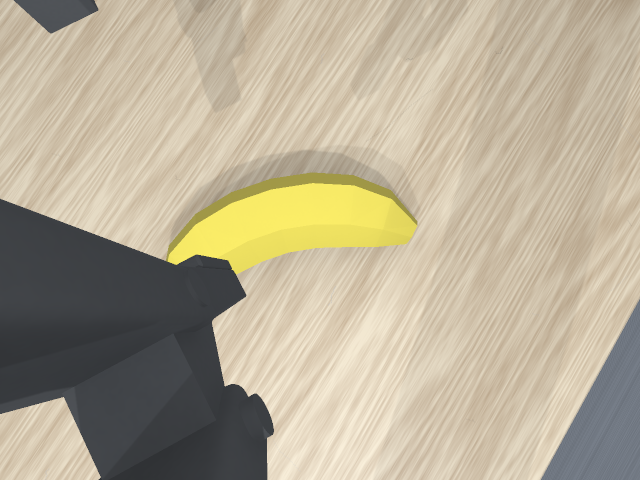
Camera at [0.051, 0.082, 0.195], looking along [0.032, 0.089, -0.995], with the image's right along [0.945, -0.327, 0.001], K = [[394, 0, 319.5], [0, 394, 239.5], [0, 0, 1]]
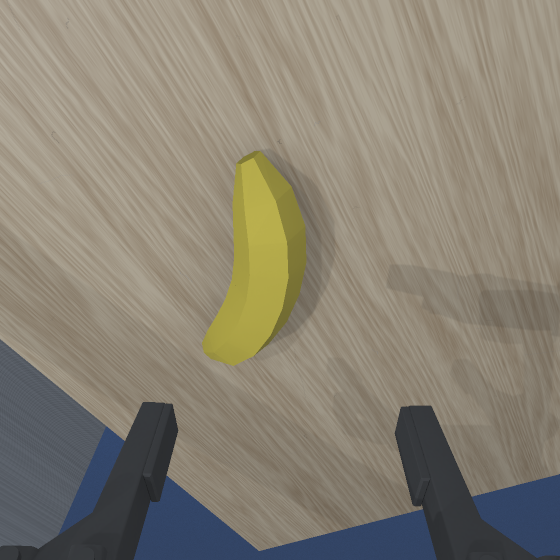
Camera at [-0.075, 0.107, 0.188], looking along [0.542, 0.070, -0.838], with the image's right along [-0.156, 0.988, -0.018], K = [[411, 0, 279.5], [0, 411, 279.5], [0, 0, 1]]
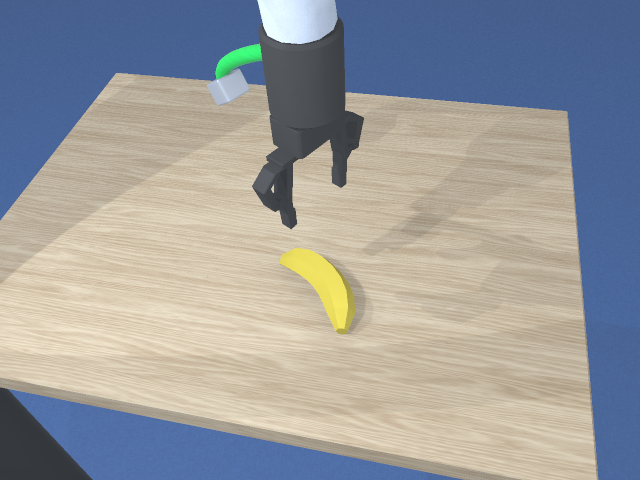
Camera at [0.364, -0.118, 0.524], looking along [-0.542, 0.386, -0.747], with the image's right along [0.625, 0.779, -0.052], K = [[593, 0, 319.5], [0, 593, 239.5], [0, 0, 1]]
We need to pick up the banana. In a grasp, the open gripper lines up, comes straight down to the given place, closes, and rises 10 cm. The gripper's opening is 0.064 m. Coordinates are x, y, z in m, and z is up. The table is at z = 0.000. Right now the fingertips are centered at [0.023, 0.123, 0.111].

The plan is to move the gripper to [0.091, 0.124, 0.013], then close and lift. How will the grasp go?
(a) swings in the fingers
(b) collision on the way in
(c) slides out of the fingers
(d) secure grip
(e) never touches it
b
